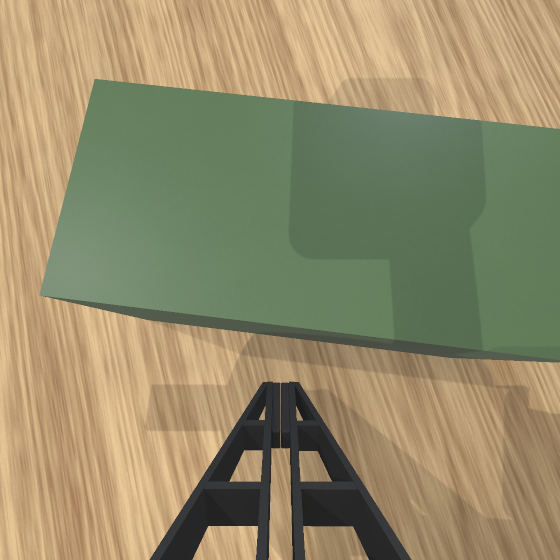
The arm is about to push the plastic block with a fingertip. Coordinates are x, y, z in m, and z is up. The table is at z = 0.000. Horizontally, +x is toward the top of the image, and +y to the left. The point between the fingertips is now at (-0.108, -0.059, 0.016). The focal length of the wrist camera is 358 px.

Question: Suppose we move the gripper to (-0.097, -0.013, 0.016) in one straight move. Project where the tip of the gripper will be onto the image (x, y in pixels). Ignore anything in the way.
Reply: (134, 353)

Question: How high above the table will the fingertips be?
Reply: 0.016 m

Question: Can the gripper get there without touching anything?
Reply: Yes.
